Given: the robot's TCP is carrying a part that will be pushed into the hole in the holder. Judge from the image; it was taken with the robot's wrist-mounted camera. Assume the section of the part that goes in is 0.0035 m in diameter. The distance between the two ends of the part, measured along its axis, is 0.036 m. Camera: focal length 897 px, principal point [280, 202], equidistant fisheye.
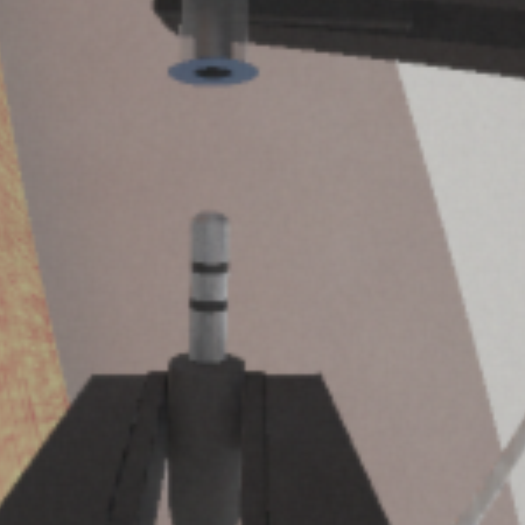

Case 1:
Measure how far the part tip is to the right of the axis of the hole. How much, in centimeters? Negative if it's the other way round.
0.0
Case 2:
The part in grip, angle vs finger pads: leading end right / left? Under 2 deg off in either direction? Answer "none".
Right
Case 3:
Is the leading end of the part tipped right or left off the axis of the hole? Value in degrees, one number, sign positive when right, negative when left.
+1.9
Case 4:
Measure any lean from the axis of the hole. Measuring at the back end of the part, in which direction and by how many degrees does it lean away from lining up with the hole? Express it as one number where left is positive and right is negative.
+1.9°
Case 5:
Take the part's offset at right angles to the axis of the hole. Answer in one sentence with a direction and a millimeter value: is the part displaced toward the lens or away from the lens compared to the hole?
It is displaced 3 mm toward the lens.
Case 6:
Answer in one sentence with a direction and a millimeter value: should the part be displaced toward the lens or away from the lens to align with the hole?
It should be displaced 3 mm away from the lens.
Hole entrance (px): [213, 72]
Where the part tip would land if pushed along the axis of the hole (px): [210, 62]
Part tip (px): [210, 214]
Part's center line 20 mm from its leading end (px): [206, 422]
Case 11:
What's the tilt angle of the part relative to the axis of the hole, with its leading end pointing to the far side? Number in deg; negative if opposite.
-17.0
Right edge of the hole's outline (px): [232, 72]
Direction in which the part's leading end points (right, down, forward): [0.04, -0.99, -0.13]
